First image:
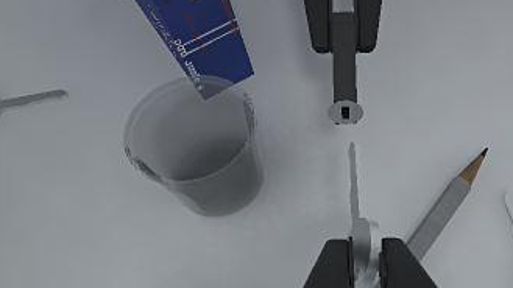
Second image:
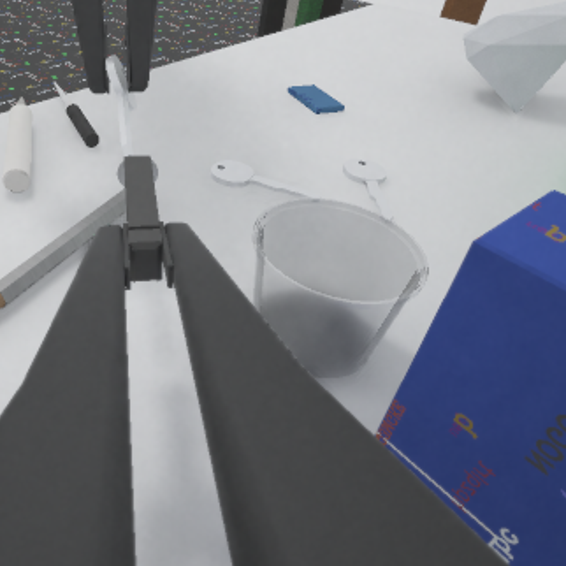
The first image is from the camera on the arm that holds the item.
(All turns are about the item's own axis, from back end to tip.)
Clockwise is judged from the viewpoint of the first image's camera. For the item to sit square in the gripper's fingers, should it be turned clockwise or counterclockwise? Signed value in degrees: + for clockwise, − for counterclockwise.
-23
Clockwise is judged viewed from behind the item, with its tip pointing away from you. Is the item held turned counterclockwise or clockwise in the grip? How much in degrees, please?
Clockwise, 23°
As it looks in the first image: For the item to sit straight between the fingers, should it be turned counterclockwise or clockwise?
Counterclockwise
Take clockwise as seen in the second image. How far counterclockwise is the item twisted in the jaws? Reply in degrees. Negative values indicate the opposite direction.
23
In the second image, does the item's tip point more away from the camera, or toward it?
Toward
